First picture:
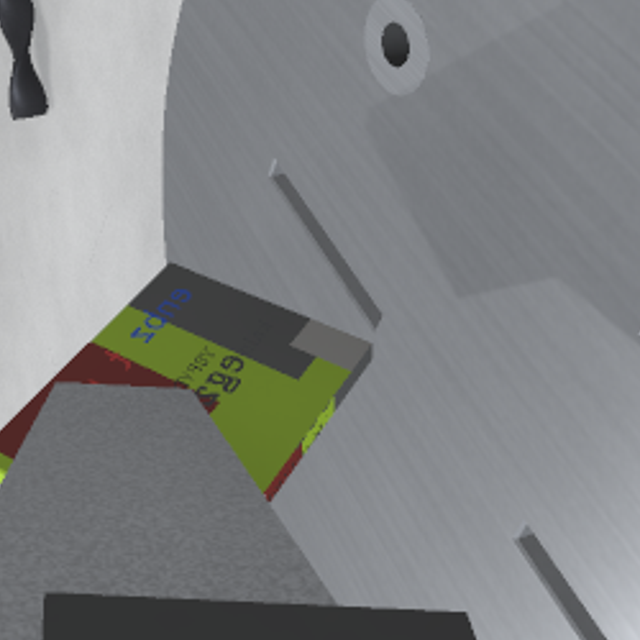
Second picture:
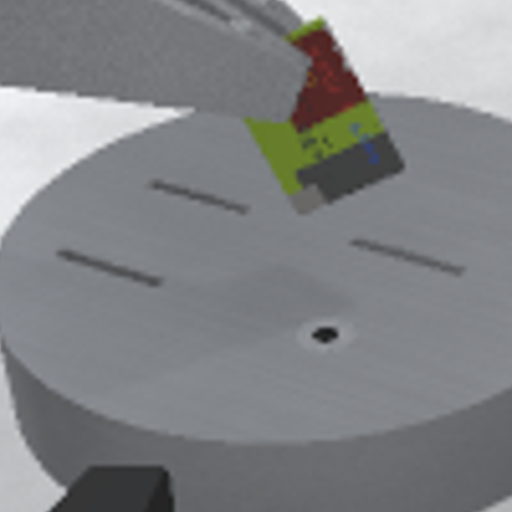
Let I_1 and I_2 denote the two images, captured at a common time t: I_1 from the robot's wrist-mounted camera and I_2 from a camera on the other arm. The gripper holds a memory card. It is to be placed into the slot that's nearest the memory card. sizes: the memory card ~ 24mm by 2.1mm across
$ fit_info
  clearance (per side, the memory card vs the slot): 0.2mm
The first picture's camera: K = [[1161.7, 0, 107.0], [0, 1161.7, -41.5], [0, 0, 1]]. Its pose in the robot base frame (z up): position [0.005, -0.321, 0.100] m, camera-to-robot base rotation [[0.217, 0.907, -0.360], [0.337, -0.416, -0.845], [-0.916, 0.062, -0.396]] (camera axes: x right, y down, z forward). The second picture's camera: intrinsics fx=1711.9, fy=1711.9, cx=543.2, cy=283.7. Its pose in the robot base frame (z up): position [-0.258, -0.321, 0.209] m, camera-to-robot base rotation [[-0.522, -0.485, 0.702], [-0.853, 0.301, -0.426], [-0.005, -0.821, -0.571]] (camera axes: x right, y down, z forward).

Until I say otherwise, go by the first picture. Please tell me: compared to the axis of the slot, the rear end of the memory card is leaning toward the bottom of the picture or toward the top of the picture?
Down
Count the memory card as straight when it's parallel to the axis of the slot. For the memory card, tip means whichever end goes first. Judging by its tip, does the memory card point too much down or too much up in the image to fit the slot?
up
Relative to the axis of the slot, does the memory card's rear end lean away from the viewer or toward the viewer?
Toward
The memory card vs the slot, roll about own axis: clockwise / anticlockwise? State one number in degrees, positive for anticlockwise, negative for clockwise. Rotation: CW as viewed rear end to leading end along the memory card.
16
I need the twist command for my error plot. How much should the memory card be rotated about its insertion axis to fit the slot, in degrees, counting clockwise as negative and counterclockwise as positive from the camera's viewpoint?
-16°
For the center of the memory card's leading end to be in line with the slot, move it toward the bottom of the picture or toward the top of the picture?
Up
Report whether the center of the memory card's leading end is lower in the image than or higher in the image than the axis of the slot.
Lower
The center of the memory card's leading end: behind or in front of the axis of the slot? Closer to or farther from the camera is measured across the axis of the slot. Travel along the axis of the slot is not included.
In front
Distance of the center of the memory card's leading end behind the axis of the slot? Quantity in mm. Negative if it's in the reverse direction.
-8.1
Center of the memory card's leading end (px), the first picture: (266, 307)
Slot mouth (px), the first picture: (320, 240)
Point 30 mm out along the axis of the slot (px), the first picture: (83, 284)
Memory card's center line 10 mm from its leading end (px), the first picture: (216, 365)
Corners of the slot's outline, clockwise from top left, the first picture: (274, 161), (380, 314), (373, 330), (269, 176)
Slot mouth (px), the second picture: (406, 255)
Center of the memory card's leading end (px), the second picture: (352, 192)
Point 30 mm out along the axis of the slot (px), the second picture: (398, 119)
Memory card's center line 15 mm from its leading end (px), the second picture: (313, 123)
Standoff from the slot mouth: 13.3 mm
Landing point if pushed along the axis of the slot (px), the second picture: (356, 250)
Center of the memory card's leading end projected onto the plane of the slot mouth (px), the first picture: (371, 285)
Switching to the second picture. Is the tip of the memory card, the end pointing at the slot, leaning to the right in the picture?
Yes
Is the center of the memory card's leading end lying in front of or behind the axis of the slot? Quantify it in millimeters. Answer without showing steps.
2.8 mm behind
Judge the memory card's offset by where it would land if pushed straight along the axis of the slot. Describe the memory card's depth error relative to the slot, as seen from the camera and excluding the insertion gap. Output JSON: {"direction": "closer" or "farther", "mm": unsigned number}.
{"direction": "farther", "mm": 2.8}
